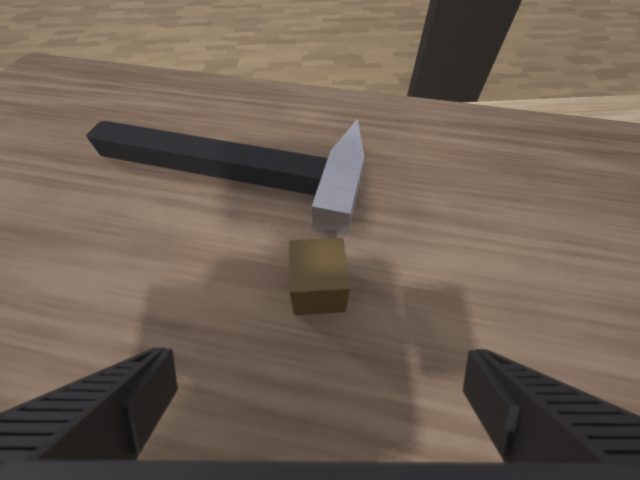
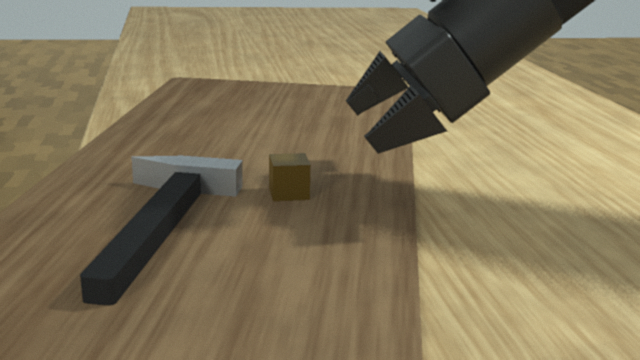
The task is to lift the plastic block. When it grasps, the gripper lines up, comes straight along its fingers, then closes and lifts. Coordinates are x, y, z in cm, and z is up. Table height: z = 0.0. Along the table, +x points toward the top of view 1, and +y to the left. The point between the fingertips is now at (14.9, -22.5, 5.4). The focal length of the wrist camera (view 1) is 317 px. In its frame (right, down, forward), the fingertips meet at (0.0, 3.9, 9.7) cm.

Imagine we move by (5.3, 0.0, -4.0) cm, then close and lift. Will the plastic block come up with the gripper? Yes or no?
Yes
